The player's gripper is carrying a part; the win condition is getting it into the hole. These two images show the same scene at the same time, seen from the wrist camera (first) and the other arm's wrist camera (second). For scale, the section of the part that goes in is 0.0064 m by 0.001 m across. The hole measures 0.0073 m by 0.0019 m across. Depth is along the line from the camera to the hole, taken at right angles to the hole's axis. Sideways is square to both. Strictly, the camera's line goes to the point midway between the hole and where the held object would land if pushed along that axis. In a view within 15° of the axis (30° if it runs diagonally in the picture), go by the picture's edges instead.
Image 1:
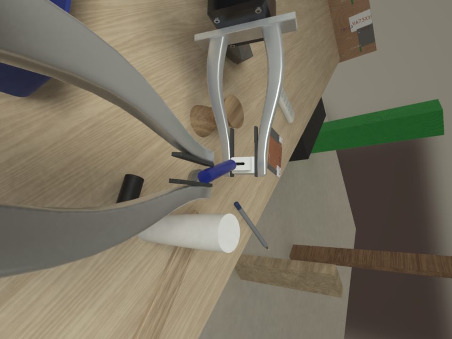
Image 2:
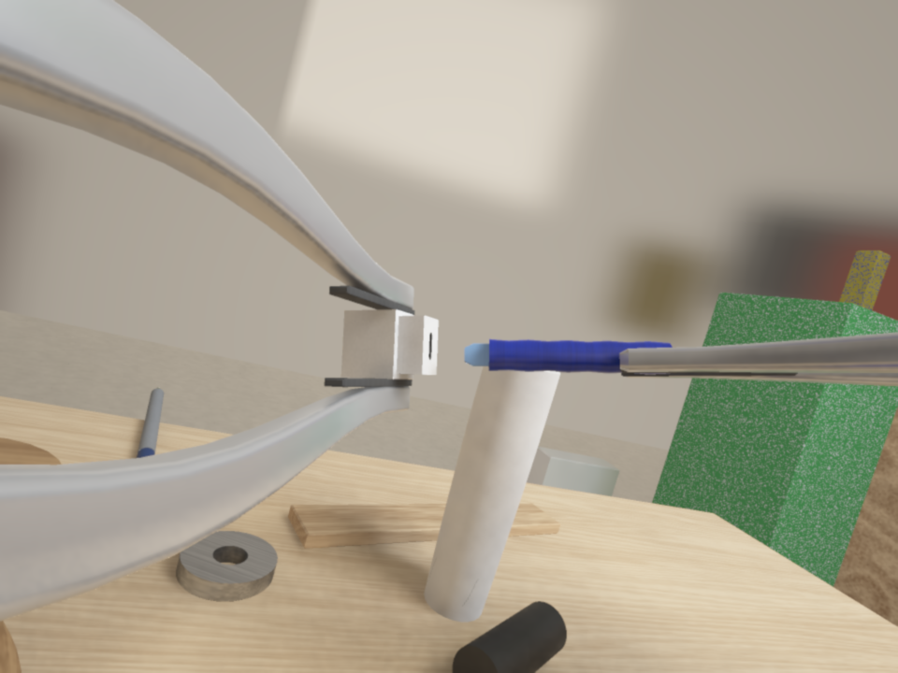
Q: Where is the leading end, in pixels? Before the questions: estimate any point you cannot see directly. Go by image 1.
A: x=233, y=163
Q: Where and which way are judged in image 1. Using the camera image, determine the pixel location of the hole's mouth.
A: x=239, y=163
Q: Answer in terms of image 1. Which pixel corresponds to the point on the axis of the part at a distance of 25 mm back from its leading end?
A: x=222, y=168
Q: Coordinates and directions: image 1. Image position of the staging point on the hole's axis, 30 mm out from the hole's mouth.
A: x=226, y=158
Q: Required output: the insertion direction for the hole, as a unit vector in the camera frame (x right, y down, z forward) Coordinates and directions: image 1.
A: [0.35, 0.10, 0.93]
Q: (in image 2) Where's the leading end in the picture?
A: x=464, y=354
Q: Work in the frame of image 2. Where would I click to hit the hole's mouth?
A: x=430, y=346
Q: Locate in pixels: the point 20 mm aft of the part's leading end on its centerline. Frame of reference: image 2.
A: x=538, y=355
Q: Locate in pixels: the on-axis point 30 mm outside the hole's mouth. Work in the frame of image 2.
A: x=539, y=347
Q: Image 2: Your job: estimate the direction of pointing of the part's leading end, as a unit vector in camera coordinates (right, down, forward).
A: [-1.00, -0.01, 0.08]
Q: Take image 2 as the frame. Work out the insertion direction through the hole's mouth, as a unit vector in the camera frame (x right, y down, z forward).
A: [-0.94, -0.01, 0.34]
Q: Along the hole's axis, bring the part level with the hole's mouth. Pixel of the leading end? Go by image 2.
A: x=431, y=354
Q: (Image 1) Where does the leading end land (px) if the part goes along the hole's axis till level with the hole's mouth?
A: x=237, y=165
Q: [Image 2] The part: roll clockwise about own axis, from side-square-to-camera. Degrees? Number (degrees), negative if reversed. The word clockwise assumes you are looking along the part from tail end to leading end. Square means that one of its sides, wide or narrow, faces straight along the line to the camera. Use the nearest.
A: 16.1
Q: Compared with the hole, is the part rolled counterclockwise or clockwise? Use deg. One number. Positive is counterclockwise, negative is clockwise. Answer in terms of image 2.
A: -13.3
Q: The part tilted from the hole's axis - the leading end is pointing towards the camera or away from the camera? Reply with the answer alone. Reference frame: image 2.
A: Towards
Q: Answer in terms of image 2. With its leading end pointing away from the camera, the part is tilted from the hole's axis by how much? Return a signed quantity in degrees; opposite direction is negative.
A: -15.2
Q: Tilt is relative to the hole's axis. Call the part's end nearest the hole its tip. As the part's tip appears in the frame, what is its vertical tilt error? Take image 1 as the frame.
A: Tip tilted up
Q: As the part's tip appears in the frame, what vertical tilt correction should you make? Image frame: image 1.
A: Tip tilted down
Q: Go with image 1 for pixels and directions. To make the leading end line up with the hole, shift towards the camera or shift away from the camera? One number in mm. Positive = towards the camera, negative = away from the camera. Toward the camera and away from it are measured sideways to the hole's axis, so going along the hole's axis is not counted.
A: 2
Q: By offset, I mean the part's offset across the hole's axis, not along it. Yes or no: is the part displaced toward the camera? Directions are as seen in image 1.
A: No
